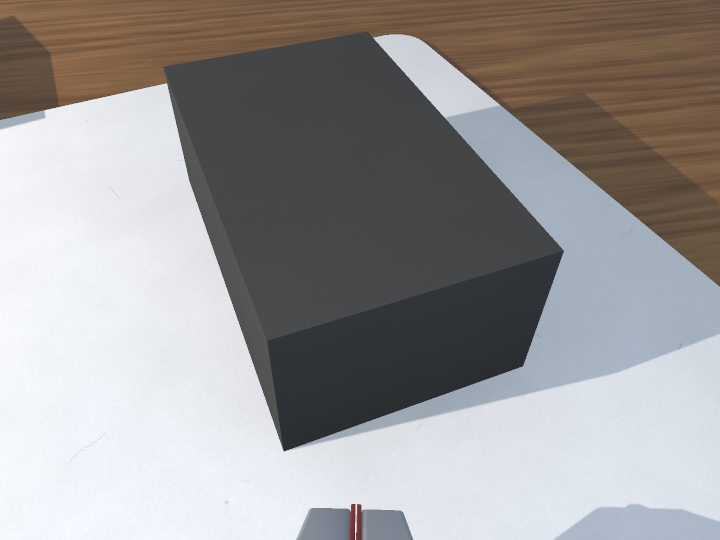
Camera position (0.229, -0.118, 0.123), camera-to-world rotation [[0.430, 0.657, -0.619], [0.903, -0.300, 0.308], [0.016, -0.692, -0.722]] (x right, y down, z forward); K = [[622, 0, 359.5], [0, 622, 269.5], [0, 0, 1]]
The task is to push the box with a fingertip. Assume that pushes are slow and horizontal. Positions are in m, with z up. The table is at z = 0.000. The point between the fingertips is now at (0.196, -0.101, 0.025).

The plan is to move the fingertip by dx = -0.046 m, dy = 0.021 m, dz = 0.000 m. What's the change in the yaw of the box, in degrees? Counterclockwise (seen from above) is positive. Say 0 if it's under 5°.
0

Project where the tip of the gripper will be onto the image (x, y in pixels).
(352, 289)
